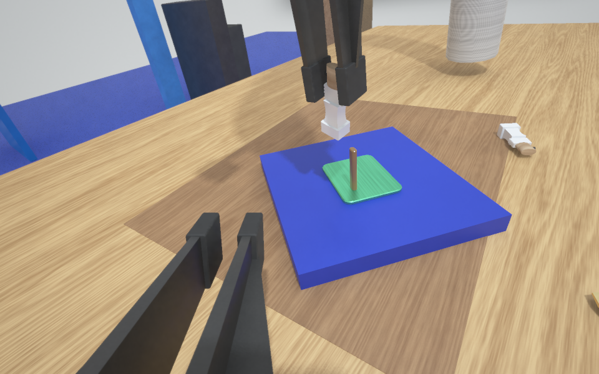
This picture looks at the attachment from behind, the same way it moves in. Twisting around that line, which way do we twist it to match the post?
Clockwise.
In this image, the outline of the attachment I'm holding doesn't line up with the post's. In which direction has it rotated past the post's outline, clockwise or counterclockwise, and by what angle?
Counterclockwise, 28°.
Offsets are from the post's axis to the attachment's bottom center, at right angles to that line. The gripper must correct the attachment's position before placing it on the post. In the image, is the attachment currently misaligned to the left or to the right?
To the left
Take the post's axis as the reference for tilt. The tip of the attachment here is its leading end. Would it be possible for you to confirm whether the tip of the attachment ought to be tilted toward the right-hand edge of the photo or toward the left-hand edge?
It ought to be tilted toward the right-hand edge.
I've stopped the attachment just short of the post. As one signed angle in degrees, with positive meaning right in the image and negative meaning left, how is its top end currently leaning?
2°
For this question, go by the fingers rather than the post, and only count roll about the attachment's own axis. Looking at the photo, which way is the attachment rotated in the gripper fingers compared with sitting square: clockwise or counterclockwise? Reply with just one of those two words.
clockwise
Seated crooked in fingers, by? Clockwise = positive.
+12°
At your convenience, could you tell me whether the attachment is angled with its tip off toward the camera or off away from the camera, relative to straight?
Away
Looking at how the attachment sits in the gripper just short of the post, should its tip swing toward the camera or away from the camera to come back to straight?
Its tip should swing 16° toward the camera.
